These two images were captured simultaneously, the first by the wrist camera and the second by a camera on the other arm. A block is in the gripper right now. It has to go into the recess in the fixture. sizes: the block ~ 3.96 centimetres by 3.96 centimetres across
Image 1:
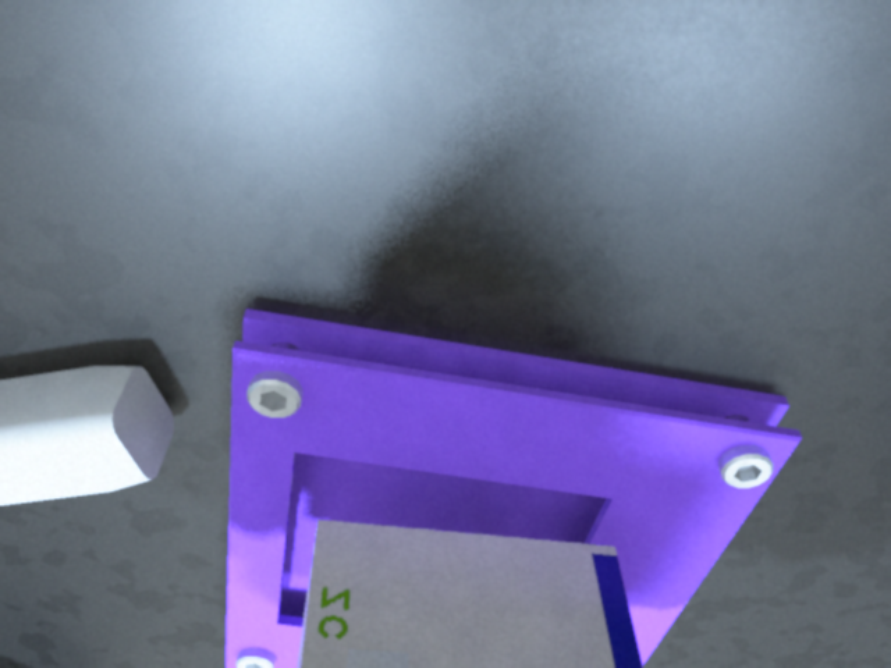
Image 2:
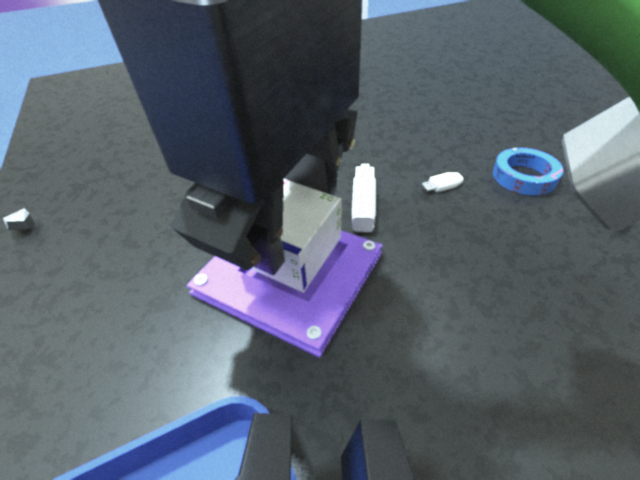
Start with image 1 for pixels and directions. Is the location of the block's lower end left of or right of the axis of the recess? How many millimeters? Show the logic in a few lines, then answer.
Leading end at [442, 614], recess at [428, 567]
Gap along the axis ≈ 7.5 mm
Pushed straight in, it lands at [444, 569]
Its miss has a component of 15.5 px right
Scale that way ≈ 6.56 px/mm
Offset = 15.5 / 6.56 = 2.4 mm
Final answer: 2.4 mm right
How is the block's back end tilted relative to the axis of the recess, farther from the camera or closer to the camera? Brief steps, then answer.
If it were straight, the block would be seen about 59° from end-on
It's seen about 58° from end-on
Its back end leans 59 - 58 = 1° closer to the camera, so its leading end points farther from the camera
Final answer: Closer
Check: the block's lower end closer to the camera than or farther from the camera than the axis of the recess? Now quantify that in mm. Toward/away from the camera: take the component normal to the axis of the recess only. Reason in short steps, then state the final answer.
Image 1: leading end at [442, 614], recess at [428, 567]
Image 2: leading end at [290, 250], recess at [294, 257]
Let g be the gap along the axis, d the offset away from image 1's camera, and s the offset to the right in image 1
s ≈ 2.4 mm
In image 1 it looks 6.5 mm out along the axis: 0.83 g + 0.55 d - 0.01 s = 6.5
In image 2 it looks -1.5 mm across the axis (right is positive): -0.88 d - 0.48 s = -1.5
Solving: g = 7.6 mm, d = 0.4 mm
Final answer: 0.4 mm farther
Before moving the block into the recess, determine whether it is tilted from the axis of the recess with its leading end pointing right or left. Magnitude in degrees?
4° left
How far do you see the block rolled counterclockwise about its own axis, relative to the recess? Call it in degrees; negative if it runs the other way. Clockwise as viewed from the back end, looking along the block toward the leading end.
0
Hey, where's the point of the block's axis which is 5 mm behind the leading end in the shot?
[443, 645]
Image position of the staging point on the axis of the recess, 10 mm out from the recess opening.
[425, 627]
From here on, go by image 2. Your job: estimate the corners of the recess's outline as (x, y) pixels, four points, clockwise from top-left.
[282, 220], [348, 244], [308, 301], [237, 270]
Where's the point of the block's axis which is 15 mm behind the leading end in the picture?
[287, 231]
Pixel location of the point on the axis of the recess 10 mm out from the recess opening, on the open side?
[292, 244]
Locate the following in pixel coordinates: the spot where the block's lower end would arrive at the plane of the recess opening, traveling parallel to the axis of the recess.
[291, 260]
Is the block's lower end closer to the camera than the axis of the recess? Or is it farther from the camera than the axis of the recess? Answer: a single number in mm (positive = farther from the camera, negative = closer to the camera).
-1.8
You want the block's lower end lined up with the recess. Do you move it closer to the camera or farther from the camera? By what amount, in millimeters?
1.8 mm farther
